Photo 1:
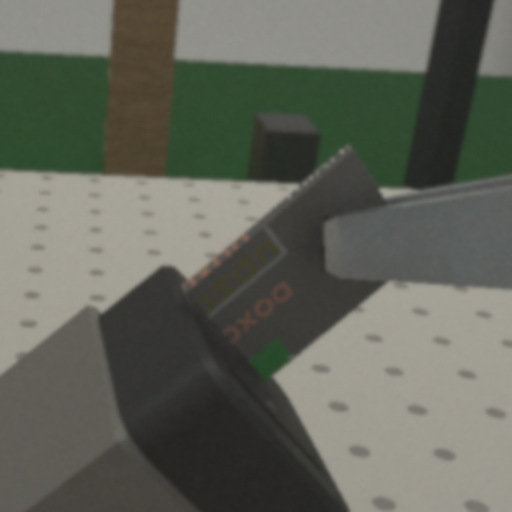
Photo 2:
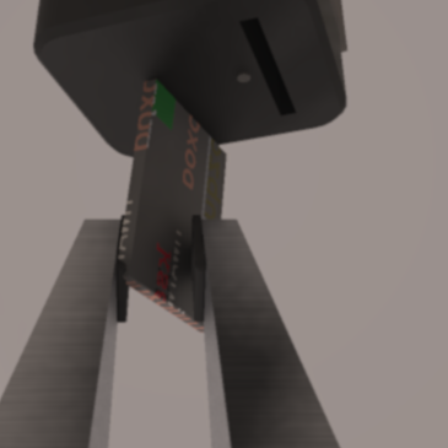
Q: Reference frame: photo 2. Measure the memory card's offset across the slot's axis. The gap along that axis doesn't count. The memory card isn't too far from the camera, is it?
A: Yes, it is.
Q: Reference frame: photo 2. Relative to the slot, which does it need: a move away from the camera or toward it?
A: toward
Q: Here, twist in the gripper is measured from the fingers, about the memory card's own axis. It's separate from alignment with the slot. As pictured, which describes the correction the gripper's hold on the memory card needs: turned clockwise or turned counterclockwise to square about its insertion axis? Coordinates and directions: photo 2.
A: It needs to be turned clockwise.
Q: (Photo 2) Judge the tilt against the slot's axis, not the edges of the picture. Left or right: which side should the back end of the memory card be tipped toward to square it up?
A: Right
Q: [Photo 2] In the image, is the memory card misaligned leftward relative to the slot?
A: Yes
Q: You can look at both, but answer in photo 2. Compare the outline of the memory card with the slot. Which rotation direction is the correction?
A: Clockwise
